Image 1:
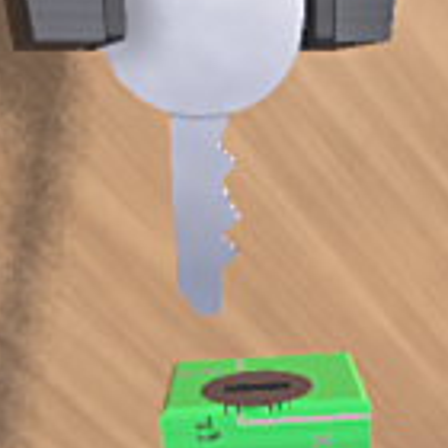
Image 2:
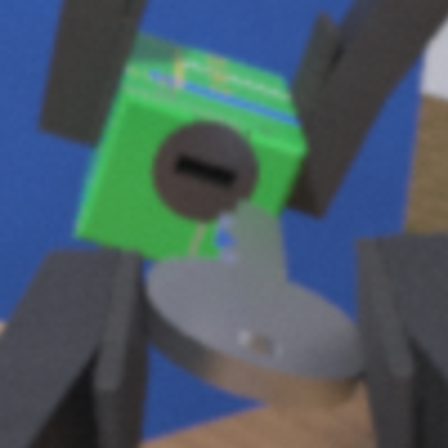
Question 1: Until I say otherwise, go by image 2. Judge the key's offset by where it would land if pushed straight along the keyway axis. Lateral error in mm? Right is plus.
4.2 mm
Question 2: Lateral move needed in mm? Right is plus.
-4.2 mm
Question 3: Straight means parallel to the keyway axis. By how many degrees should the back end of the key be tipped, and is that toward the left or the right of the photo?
2°, toward the right.
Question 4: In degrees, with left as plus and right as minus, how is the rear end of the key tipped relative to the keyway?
+2°
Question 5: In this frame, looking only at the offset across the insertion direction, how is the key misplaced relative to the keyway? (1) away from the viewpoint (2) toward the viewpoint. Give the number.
1
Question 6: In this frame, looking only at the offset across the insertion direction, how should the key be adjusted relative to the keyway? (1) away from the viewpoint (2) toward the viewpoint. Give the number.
2
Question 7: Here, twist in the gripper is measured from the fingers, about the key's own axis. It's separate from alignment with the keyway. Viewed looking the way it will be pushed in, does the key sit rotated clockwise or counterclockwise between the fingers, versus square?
clockwise
